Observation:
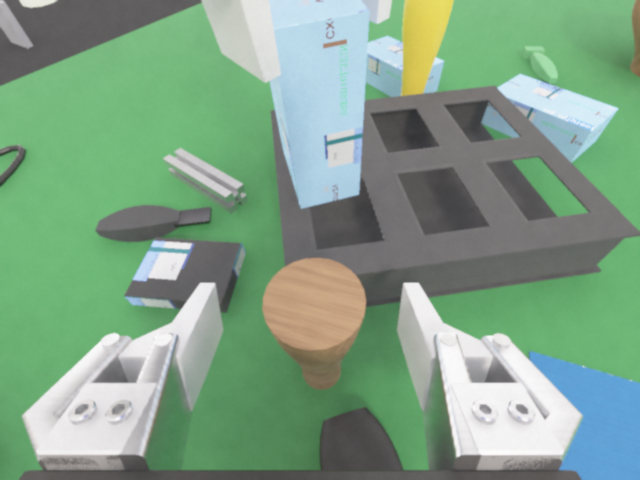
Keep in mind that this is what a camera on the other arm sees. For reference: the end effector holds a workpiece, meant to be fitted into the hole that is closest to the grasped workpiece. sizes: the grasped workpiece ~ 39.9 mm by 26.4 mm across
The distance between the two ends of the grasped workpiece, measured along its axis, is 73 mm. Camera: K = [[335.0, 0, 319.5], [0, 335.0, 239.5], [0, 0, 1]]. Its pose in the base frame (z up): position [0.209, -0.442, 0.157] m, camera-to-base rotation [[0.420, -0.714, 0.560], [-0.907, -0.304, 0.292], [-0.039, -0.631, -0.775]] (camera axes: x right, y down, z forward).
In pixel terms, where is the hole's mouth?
(342, 209)

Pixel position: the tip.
(318, 170)

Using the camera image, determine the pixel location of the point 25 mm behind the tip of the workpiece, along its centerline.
(314, 126)

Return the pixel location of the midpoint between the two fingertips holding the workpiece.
(307, 34)

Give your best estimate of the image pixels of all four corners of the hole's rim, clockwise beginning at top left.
(305, 183), (363, 176), (384, 239), (316, 248)

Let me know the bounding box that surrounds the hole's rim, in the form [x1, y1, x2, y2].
[305, 176, 384, 248]

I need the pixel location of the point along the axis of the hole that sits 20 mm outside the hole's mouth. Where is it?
(342, 179)

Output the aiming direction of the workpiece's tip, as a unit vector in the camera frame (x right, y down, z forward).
[0.06, 0.55, 0.83]

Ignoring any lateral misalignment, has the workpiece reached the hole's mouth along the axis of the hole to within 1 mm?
No

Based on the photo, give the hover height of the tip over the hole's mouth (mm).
23

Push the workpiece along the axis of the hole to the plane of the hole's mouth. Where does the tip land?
(320, 205)

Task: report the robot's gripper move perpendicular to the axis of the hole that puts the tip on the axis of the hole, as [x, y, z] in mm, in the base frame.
[1.9, -11.5, 0.0]

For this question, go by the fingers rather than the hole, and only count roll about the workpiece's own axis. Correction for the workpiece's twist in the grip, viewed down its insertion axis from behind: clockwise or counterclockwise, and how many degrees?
Counterclockwise 26°

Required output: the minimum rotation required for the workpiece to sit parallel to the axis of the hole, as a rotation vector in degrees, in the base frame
[-1, 6, 0]

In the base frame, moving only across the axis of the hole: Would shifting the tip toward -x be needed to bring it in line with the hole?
No

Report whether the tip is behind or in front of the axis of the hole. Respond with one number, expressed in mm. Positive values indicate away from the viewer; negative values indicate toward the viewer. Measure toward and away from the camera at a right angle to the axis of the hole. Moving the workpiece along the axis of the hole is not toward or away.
3

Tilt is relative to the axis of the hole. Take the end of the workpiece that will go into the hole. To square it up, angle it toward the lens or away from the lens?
Toward the lens

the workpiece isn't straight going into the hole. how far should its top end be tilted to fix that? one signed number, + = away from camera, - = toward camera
+6°

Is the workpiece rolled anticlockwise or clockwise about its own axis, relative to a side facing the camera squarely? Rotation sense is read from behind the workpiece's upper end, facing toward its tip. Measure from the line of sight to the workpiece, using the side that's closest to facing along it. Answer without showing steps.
Anticlockwise

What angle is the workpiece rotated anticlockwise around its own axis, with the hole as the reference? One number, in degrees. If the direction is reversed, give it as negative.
6

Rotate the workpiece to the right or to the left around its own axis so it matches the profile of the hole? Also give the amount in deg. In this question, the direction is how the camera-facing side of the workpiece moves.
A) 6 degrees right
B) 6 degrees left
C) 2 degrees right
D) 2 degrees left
B
